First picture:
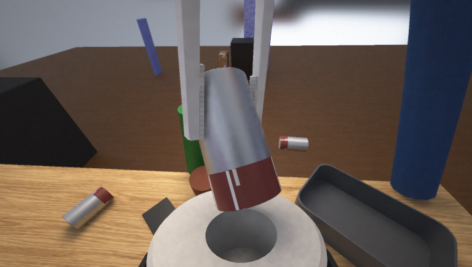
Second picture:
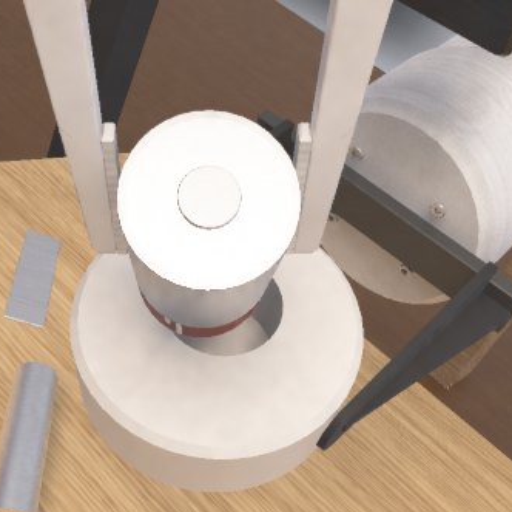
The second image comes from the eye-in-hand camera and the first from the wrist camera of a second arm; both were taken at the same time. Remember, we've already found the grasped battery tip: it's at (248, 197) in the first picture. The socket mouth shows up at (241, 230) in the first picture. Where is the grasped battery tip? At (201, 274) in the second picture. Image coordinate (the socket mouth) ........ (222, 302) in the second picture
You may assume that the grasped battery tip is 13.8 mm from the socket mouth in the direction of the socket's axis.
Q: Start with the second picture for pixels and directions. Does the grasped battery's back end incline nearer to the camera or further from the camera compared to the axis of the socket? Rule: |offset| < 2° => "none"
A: Nearer

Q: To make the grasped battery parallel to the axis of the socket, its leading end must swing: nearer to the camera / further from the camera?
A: Nearer

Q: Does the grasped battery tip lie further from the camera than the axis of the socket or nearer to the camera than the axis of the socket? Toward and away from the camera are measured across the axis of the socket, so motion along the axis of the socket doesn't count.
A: Nearer
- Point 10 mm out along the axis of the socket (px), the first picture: (240, 211)
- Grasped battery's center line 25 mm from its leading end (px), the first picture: (234, 148)
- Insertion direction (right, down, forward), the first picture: [0.03, 0.98, 0.18]
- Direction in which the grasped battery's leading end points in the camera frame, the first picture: [0.28, 0.95, -0.13]
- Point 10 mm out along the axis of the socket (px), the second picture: (225, 281)
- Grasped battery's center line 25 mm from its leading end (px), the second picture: (203, 250)
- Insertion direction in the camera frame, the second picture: [-0.05, 0.47, 0.88]
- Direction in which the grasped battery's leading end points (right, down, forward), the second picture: [-0.02, 0.09, 1.00]
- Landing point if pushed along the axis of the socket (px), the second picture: (198, 303)
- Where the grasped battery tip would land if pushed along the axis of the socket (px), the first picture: (249, 222)

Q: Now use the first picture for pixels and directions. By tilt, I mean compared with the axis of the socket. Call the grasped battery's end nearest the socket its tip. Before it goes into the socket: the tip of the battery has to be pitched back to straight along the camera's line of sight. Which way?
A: Away from the lens

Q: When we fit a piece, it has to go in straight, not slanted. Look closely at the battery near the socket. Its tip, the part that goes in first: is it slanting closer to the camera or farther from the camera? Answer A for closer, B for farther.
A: A
